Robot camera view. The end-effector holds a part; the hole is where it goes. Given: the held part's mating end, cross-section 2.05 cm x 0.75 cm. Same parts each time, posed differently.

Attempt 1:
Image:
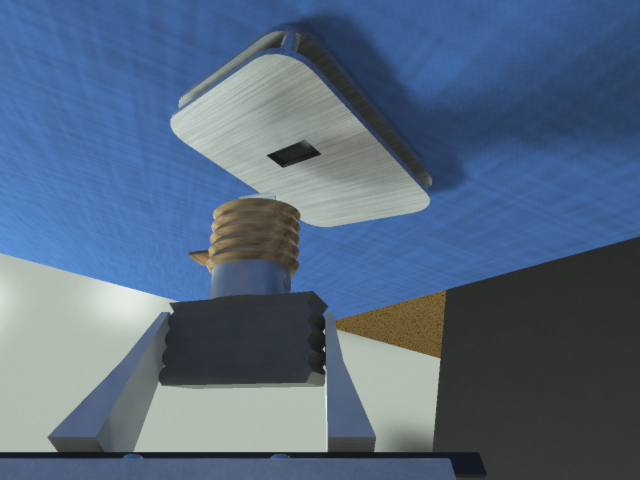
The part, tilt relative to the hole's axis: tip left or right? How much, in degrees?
Left, 11°
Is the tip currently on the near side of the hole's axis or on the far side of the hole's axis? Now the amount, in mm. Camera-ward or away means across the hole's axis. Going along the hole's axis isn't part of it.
Far side, 13.4 mm
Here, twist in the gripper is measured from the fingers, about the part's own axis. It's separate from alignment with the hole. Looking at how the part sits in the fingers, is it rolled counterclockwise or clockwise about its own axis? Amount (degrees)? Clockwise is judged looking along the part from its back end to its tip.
Counterclockwise, 15°
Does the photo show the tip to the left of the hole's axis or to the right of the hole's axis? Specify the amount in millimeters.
Left, 8.6 mm
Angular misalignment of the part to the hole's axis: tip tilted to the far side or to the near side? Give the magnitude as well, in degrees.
Far side, 5°
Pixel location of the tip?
(258, 197)
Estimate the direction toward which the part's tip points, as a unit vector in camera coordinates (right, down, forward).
[0.00, -0.91, 0.42]
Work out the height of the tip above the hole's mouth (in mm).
16.6 mm

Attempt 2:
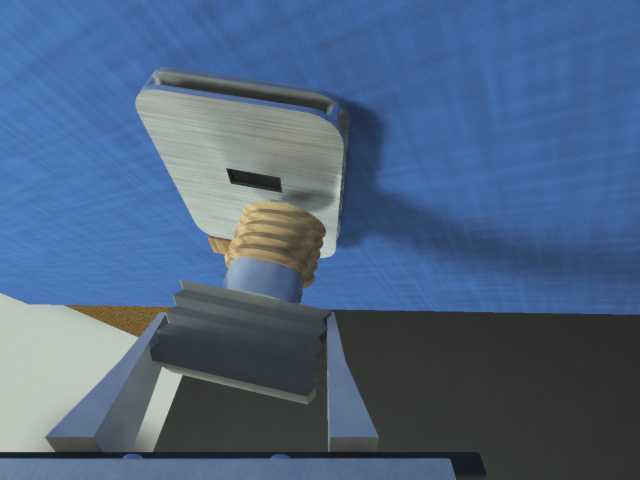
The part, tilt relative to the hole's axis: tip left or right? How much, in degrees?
0°
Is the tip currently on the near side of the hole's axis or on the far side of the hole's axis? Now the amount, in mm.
Far side, 4.8 mm
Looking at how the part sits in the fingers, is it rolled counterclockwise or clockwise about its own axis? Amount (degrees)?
Clockwise, 1°
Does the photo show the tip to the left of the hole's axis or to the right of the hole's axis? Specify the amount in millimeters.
Right, 17.3 mm
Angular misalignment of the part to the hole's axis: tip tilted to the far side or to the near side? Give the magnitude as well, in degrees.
0°
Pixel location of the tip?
(289, 205)
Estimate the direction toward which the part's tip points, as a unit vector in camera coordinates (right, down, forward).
[0.21, -0.84, 0.49]
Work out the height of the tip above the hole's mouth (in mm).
2.7 mm

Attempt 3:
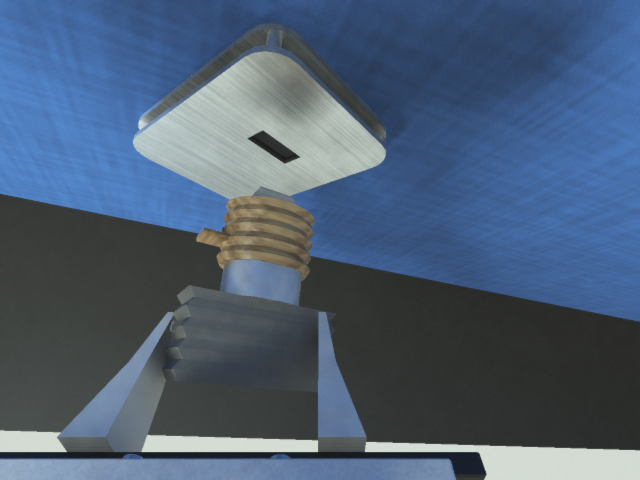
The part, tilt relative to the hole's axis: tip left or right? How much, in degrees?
0°
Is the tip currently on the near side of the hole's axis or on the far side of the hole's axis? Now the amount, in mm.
Near side, 1.6 mm
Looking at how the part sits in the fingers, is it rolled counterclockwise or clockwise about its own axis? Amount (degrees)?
Clockwise, 30°
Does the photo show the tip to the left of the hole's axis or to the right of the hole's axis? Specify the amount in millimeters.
Right, 2.6 mm
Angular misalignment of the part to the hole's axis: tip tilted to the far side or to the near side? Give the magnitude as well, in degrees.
0°
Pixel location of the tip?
(274, 194)
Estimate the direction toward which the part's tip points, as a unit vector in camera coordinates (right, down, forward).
[0.08, -0.93, 0.36]
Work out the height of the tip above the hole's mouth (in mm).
23.2 mm

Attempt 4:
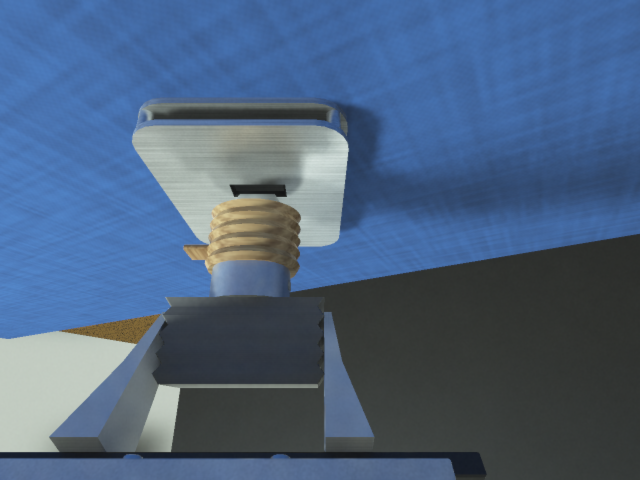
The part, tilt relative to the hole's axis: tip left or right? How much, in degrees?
0°
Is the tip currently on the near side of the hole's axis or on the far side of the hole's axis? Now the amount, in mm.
0.0 mm
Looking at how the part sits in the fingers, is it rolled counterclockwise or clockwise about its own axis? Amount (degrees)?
0°
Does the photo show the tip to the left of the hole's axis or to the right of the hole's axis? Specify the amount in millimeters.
0.0 mm
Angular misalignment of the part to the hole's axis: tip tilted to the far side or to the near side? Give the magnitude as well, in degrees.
0°
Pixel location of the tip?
(258, 197)
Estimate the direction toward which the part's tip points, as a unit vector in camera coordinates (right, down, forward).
[0.00, -0.91, 0.42]
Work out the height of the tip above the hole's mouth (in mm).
3.1 mm

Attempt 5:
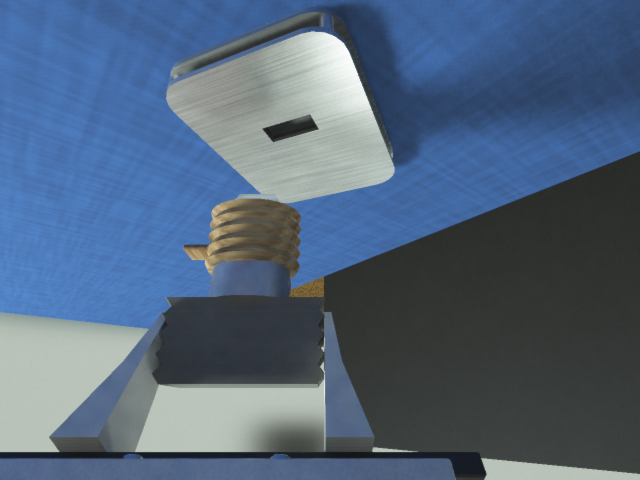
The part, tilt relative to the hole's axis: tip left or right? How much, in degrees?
0°
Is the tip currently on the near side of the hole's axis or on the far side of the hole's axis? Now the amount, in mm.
Far side, 7.6 mm
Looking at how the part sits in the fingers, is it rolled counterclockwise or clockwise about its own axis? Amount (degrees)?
0°
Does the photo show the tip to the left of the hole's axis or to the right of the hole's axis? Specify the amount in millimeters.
Left, 12.2 mm
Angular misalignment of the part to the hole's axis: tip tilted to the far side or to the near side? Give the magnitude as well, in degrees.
Far side, 1°
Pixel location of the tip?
(258, 197)
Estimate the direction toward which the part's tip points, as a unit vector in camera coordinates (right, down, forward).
[0.00, -0.91, 0.42]
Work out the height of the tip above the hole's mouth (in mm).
31.4 mm

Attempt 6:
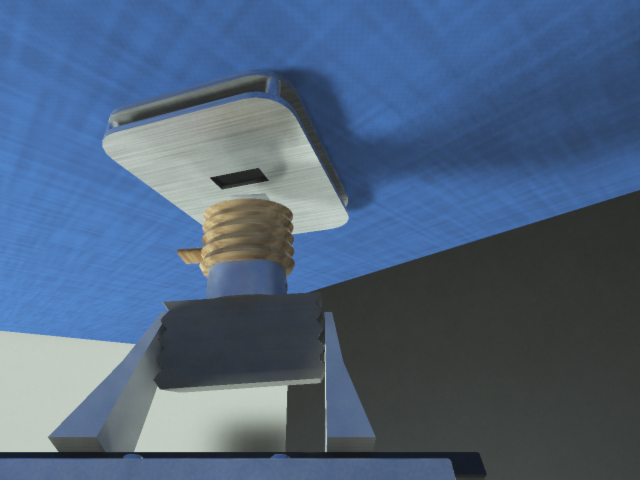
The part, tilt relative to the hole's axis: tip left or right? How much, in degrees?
Left, 3°
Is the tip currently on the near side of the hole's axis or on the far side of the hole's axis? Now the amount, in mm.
Far side, 1.1 mm
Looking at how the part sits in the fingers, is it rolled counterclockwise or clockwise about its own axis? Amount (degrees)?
0°
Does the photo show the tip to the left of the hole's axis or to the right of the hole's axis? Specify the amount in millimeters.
Right, 4.8 mm
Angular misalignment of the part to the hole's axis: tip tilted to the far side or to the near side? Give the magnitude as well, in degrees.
Far side, 2°
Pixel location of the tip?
(249, 197)
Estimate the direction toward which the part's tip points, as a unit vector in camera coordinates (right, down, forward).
[-0.06, -0.90, 0.42]
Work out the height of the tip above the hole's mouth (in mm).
7.9 mm

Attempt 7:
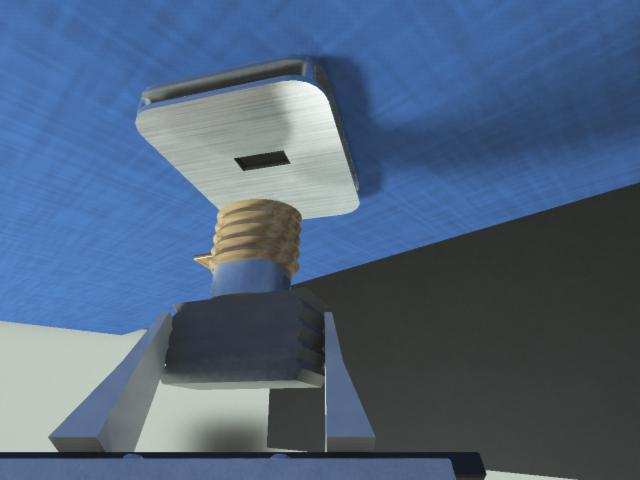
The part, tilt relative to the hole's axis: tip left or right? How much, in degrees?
Right, 2°
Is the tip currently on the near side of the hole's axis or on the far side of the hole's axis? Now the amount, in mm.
Far side, 1.9 mm
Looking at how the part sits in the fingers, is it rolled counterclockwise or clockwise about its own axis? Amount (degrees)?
Counterclockwise, 23°
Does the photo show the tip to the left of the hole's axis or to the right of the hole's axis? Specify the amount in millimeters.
Right, 0.8 mm
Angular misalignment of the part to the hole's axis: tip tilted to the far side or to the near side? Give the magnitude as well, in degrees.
Far side, 3°
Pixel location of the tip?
(261, 200)
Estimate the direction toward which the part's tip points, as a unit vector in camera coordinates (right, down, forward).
[0.02, -0.89, 0.46]
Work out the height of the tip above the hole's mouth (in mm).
18.6 mm
